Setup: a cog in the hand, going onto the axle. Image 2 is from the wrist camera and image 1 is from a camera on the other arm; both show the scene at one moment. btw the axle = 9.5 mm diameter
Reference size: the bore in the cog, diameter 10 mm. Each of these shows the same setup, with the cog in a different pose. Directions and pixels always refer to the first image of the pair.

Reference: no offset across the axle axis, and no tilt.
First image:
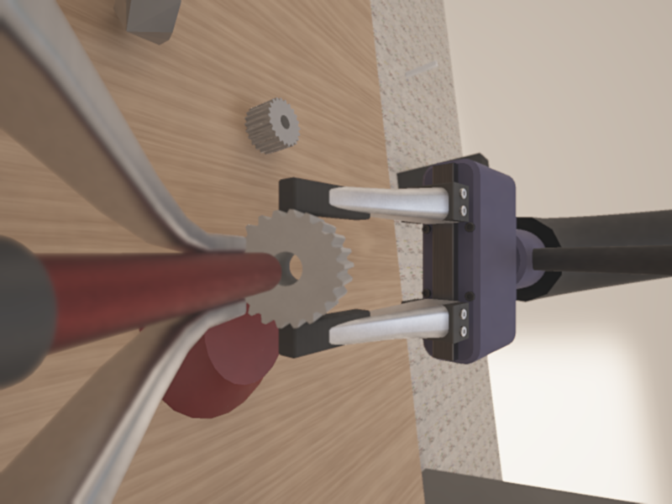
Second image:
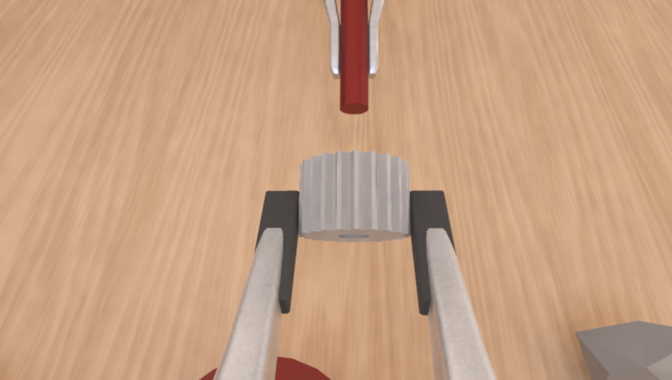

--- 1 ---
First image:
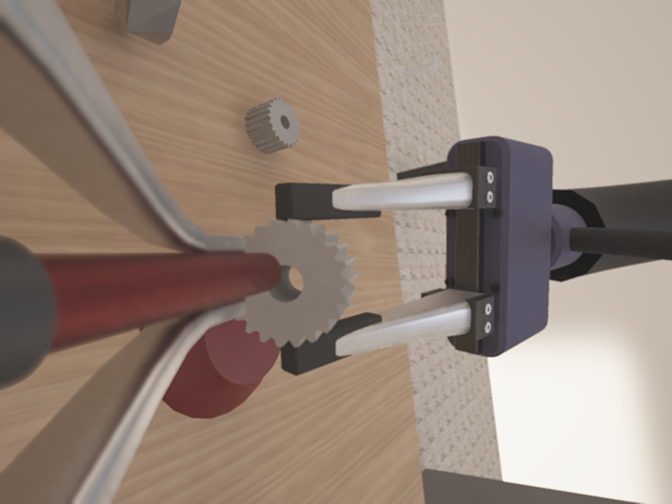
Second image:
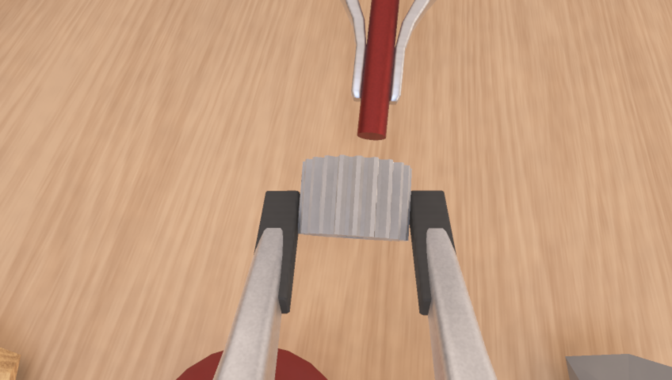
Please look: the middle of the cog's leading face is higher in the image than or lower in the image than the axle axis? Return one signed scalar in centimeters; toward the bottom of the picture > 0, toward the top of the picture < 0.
0.4

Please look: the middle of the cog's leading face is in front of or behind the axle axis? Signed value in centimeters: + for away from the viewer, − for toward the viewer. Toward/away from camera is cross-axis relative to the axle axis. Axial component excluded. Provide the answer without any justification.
-0.2
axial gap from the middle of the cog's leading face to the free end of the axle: 1.1 cm

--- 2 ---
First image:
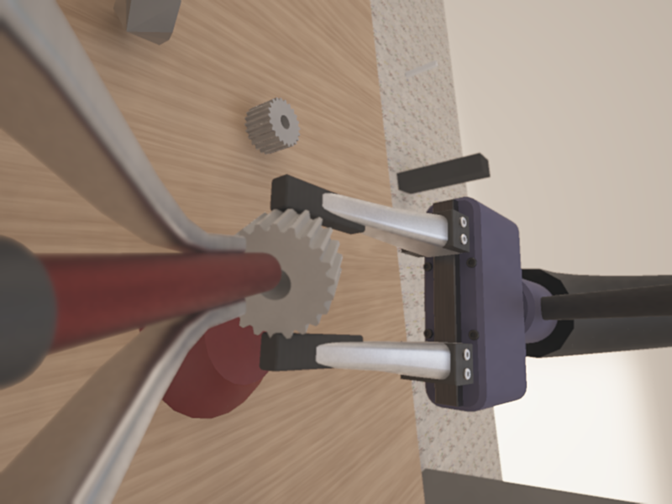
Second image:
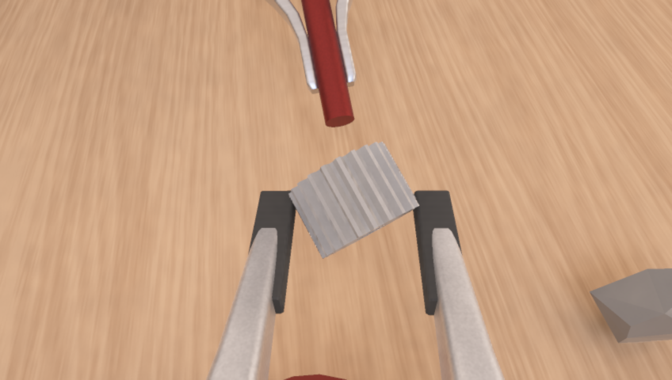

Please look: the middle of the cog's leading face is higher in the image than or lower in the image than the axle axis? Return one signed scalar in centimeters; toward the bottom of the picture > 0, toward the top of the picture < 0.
0.3

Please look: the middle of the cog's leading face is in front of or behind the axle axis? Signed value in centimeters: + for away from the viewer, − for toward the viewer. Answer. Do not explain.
0.3
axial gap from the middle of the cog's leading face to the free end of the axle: 1.5 cm

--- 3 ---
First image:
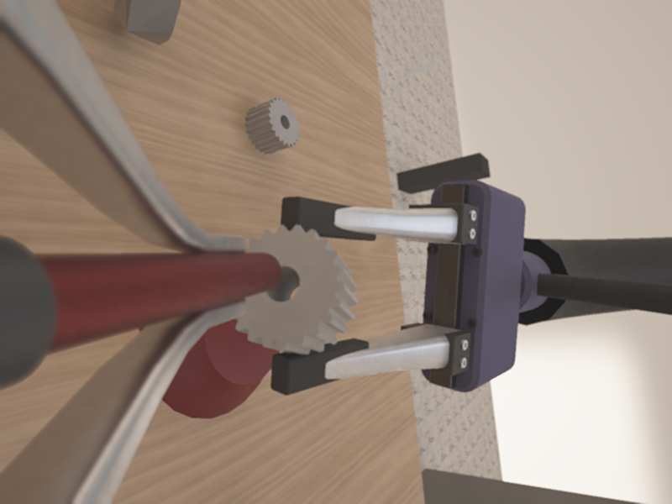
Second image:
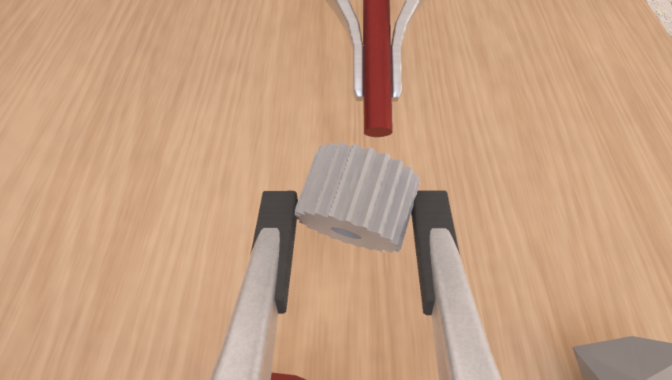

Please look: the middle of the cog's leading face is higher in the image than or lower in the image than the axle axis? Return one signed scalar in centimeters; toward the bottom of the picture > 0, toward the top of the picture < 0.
0.4

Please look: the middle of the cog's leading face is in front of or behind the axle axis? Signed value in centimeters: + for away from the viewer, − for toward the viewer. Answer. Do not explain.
0.0
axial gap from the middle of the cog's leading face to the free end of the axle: 1.2 cm

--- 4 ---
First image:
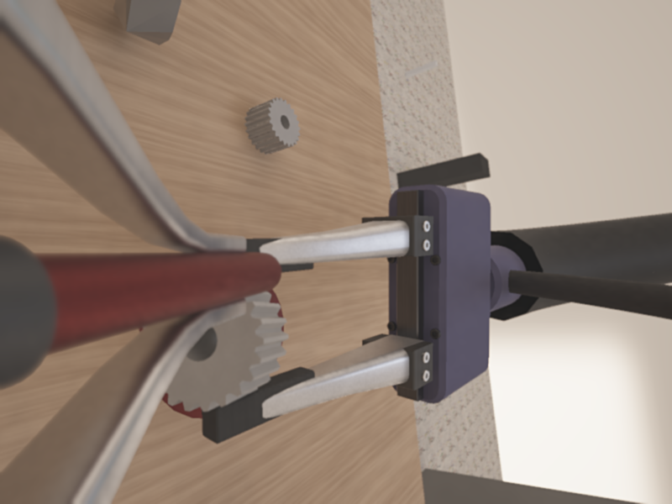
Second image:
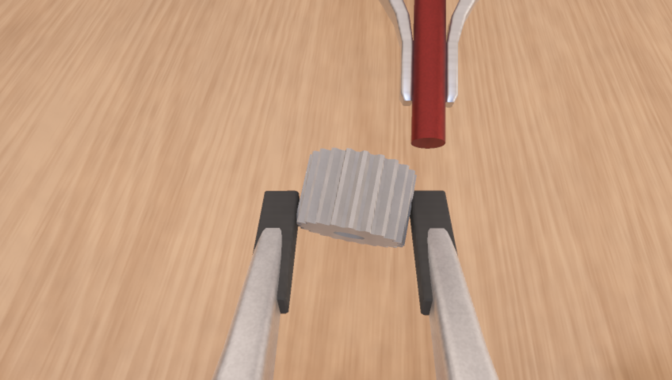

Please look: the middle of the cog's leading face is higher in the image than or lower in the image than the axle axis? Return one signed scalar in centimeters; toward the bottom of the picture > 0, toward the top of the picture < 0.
1.1

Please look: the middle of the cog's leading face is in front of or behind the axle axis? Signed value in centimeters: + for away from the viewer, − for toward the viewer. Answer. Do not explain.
2.2
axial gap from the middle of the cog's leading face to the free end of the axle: 0.3 cm

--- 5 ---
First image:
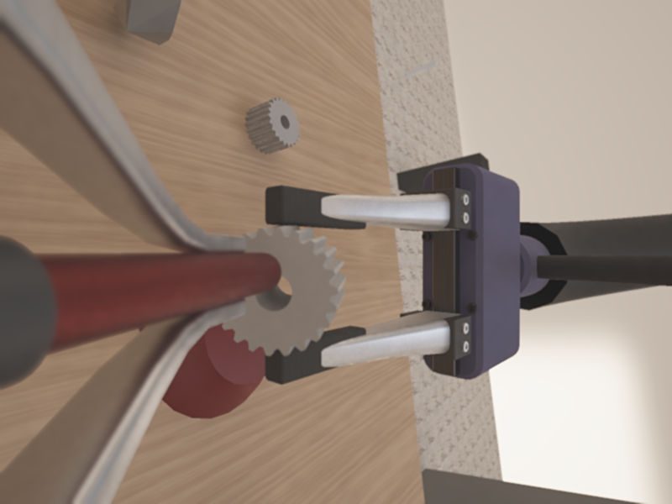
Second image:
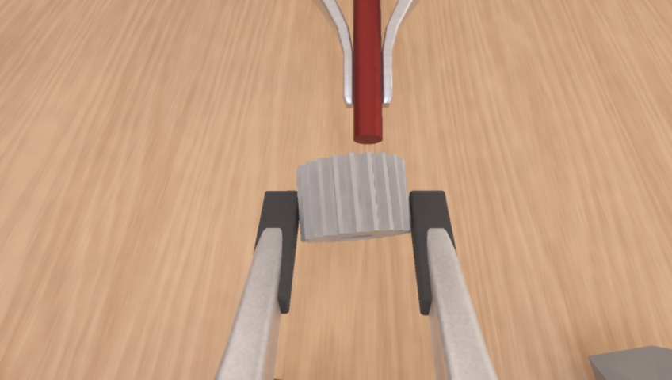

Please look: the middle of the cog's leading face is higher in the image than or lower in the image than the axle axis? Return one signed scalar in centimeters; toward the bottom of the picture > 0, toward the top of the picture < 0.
0.6

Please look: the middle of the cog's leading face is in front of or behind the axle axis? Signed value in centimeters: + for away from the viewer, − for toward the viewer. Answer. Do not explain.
0.1

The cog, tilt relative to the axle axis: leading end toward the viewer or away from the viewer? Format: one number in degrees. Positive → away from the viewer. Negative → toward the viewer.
-1.2
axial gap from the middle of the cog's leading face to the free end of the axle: 0.9 cm
